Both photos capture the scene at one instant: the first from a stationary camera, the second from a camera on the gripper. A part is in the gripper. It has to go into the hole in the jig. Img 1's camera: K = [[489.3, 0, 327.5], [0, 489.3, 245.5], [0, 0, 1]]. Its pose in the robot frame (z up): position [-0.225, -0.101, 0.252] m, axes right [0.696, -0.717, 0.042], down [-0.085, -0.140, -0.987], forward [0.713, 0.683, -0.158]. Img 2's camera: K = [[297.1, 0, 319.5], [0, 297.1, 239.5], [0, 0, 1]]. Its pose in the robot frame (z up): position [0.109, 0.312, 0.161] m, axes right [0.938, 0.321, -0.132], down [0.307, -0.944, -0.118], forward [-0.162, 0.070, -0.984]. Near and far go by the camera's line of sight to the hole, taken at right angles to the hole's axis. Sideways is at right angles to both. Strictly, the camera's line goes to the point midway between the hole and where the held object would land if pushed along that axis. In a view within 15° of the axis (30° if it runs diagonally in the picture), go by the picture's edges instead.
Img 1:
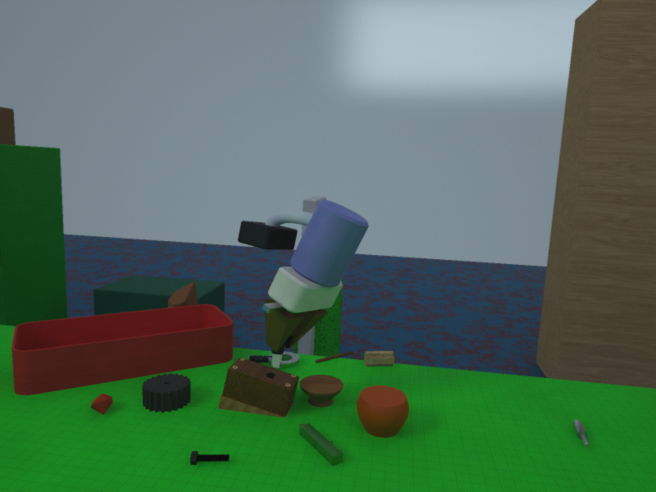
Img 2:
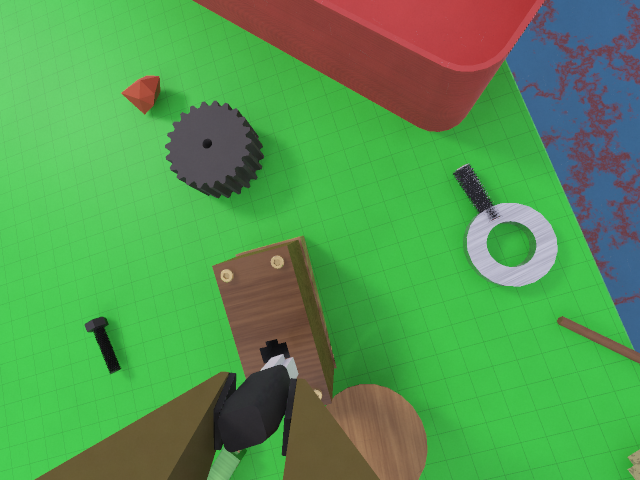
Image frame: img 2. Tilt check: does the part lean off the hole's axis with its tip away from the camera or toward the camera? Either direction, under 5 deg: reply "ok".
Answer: away
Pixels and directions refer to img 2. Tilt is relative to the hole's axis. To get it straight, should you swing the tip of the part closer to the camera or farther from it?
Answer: closer
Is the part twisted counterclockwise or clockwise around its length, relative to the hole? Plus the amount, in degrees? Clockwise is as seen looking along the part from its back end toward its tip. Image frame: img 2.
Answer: counterclockwise, 5 deg
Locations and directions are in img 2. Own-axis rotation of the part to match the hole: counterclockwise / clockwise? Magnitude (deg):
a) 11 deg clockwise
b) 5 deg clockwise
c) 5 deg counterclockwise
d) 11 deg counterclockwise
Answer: b
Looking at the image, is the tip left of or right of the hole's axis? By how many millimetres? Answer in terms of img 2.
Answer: right, 5.3 mm
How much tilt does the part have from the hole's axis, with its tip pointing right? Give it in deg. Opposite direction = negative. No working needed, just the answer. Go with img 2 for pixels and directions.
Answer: 6
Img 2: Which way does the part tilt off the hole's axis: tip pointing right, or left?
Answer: right
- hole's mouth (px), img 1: (271, 375)
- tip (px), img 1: (277, 365)
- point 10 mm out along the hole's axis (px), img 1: (273, 366)
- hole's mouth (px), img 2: (274, 352)
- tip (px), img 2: (281, 369)
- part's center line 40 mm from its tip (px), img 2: (243, 425)
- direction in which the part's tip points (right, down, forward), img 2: [0.11, 0.08, 0.99]
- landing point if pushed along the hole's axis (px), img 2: (286, 357)
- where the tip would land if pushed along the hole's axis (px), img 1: (275, 374)
